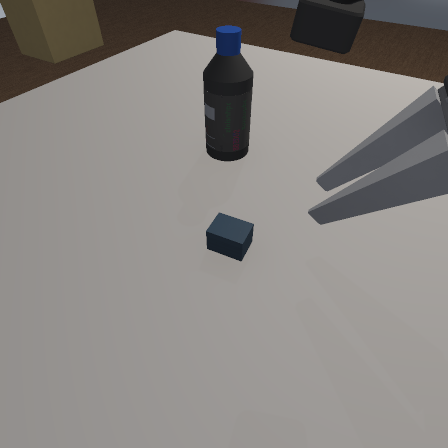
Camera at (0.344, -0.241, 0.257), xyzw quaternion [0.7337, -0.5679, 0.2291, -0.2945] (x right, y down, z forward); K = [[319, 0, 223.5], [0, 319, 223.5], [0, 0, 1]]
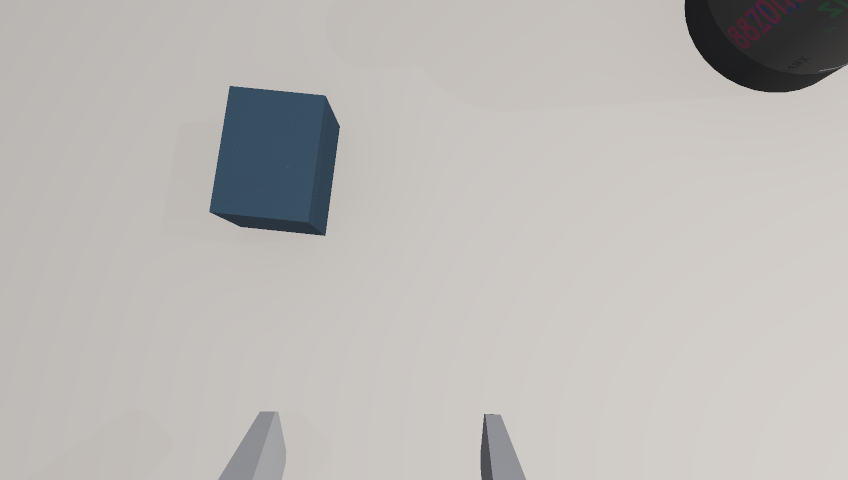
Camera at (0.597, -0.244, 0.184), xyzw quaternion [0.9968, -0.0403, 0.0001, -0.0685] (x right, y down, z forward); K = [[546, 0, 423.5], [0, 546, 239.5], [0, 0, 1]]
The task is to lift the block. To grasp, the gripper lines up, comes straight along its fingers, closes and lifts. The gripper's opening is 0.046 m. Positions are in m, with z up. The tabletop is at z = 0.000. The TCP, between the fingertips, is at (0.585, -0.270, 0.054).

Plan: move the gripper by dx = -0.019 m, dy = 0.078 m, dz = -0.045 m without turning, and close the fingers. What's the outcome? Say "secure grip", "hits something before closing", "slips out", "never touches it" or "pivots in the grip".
hits something before closing

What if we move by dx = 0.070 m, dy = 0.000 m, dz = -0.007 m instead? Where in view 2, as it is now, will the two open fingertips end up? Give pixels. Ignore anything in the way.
(576, 402) and (765, 404)

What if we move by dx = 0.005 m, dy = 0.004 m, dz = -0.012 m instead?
(315, 403) and (497, 406)
